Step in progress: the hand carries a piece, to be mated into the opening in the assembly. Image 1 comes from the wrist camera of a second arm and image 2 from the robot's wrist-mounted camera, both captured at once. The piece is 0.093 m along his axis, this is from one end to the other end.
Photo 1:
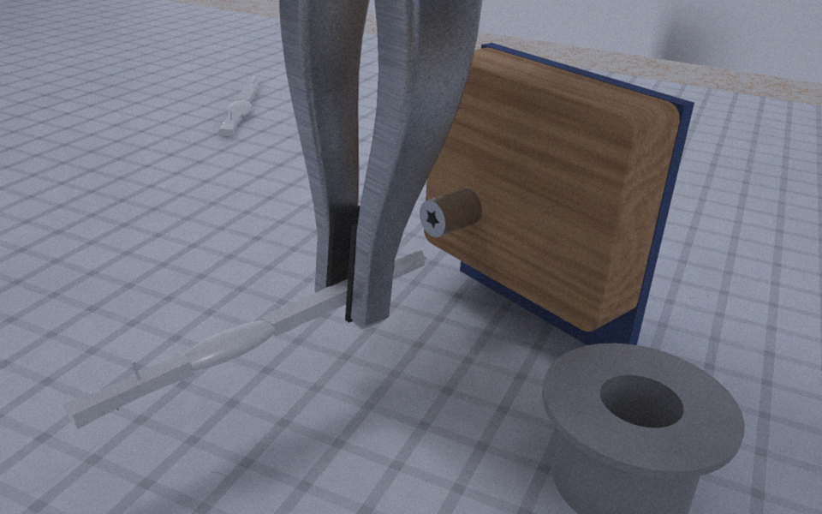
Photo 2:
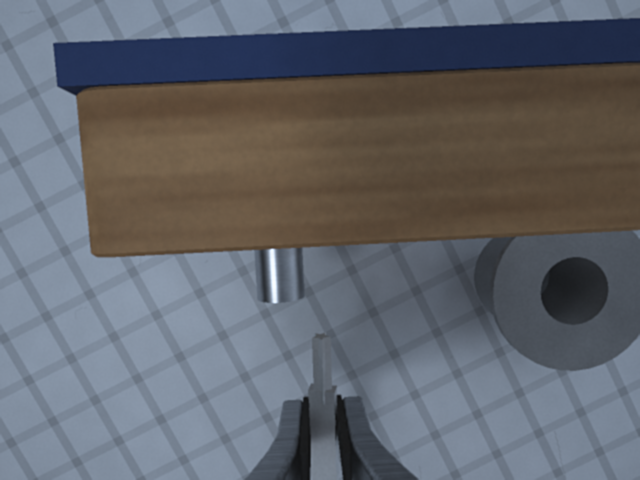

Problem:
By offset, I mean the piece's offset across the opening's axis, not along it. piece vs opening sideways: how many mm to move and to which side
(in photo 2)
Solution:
8.7 mm, left

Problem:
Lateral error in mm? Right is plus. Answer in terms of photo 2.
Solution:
8.7 mm

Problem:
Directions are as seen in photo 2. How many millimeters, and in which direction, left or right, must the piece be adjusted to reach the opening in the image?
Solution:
8.7 mm, left

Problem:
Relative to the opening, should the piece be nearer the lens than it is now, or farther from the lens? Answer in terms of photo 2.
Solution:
Nearer

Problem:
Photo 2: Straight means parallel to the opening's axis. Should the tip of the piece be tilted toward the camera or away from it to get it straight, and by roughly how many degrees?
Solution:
Away from the camera, 5°

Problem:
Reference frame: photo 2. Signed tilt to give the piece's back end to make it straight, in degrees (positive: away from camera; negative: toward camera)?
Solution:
-5°

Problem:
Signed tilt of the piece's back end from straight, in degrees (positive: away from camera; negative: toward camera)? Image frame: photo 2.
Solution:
+5°
